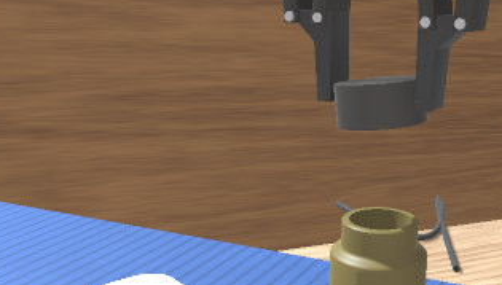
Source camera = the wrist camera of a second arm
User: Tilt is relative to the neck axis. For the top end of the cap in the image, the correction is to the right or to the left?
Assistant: right
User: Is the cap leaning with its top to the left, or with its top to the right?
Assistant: Top to the left
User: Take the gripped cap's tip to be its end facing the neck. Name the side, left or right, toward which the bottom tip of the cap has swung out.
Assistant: right
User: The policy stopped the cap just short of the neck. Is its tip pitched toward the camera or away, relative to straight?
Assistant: Its tip is pitched toward the camera.
